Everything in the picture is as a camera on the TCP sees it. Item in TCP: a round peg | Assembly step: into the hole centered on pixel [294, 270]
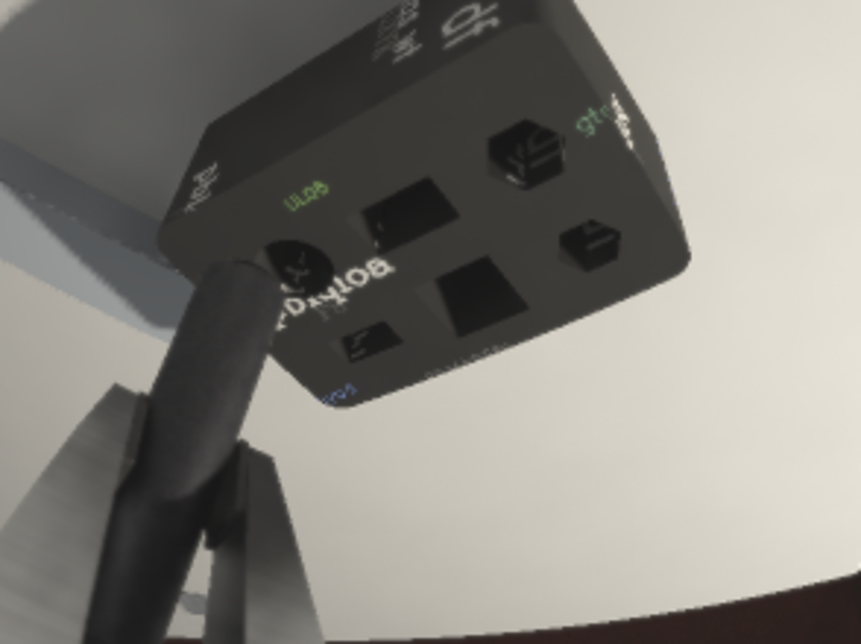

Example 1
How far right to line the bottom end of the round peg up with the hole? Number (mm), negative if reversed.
8.2

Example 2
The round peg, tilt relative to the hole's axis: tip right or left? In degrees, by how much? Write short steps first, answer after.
Tip at (246, 280)
50 mm back along its center line: (144, 539)
If it were straight, that would be at (169, 524)
The difference has a component of 22.7 px left
At about 7.05 px/mm, that's 22.7 / 7.05 = 3.2 mm
Its back end leans asin(3.2 / 50) = 4° that way, so its tip points right
=> Right, 4°

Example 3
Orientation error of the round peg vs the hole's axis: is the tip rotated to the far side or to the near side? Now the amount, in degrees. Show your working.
If it were straight, the round peg would be seen about 46° from end-on
It's seen about 57° from end-on
Its back end leans 57 - 46 = 11° to the far side, so its tip points to the near side
=> Near side, 11°

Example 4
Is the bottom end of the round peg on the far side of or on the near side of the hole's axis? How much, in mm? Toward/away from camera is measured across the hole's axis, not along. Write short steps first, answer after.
Tip at (246, 280), hole at (294, 270)
Gap along the axis ≈ 19.2 mm
Pushed straight in, it lands at (267, 212)
Its miss has a component of 48.4 px to the near side
Scale that way ≈ 3.69 px/mm
Offset = 48.4 / 3.69 = 13.1 mm
=> Near side, 13.1 mm

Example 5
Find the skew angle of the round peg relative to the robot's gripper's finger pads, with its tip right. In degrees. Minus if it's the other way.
1

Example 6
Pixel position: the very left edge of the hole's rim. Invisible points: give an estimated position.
(255, 259)

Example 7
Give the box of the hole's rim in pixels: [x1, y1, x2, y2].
[254, 239, 334, 298]

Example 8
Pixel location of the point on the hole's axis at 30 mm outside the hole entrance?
(265, 383)
